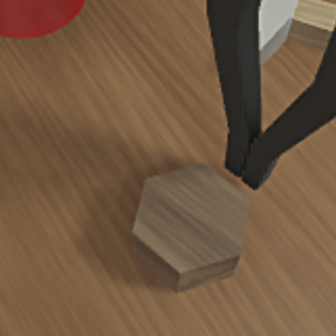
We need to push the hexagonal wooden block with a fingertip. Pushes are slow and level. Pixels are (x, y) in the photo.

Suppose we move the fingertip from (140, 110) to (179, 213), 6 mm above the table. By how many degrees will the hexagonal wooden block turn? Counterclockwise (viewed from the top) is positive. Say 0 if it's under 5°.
0
